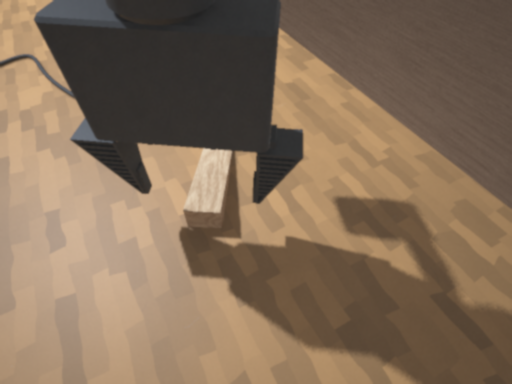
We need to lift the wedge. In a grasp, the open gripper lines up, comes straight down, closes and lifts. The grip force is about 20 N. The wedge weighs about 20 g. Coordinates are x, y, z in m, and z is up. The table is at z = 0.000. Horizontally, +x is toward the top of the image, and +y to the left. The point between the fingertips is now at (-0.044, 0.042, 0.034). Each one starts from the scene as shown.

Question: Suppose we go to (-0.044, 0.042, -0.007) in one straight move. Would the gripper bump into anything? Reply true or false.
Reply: true

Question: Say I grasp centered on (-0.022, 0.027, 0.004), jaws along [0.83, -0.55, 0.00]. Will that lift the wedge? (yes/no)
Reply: no

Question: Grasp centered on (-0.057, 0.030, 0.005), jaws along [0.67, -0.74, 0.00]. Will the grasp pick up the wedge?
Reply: No

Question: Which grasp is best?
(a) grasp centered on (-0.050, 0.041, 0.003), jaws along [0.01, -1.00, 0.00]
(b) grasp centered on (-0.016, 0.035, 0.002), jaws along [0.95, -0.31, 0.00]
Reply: (a)

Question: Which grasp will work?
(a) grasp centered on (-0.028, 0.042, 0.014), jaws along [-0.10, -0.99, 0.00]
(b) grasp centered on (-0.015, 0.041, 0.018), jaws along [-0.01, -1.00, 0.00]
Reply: (a)

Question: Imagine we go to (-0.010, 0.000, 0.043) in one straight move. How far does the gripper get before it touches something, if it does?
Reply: All the way

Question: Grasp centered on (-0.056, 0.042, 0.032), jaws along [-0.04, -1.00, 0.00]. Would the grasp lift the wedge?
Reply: No

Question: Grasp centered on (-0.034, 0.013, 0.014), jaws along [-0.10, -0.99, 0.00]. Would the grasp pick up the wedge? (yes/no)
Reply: no

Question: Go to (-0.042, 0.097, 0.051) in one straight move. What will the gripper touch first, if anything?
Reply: Nothing
